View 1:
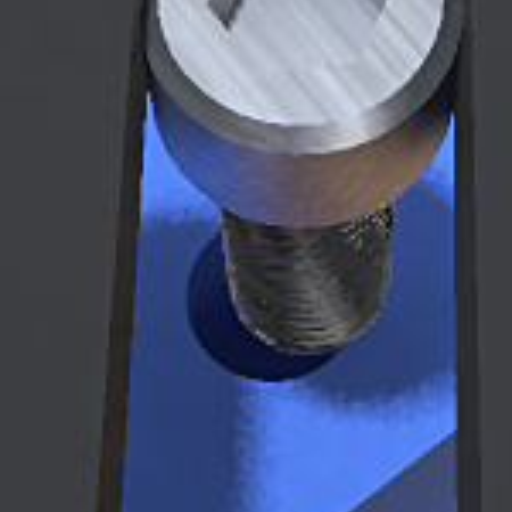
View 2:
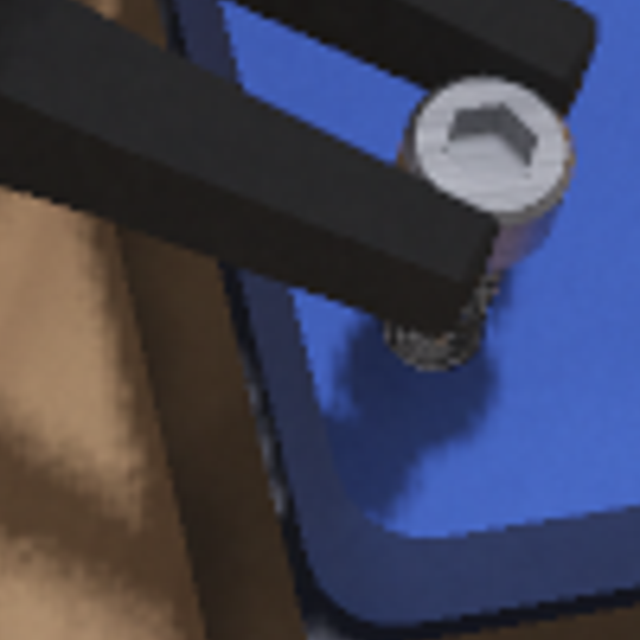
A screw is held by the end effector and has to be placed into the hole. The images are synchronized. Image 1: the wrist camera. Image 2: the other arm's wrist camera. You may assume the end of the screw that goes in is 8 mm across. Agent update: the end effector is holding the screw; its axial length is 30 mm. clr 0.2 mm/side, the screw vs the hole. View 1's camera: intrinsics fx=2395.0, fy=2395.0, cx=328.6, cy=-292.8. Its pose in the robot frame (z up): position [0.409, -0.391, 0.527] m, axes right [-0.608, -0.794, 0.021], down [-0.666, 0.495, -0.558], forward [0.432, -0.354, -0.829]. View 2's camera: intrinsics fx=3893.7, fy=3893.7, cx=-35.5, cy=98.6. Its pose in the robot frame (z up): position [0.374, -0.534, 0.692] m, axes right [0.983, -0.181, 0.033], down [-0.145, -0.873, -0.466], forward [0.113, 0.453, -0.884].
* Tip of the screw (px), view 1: (308, 278)
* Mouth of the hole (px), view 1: (272, 296)
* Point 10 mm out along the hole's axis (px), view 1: (272, 218)
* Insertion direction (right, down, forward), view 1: [-0.02, 0.56, 0.83]
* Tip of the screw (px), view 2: (429, 326)
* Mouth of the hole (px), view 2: (433, 322)
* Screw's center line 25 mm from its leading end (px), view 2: (479, 177)
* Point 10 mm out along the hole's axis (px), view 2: (451, 267)
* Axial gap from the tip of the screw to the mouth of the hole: 3 mm
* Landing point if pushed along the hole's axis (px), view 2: (424, 339)
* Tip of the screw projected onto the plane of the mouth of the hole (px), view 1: (308, 297)
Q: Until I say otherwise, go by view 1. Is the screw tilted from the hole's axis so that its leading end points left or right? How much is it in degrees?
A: Right, 1°
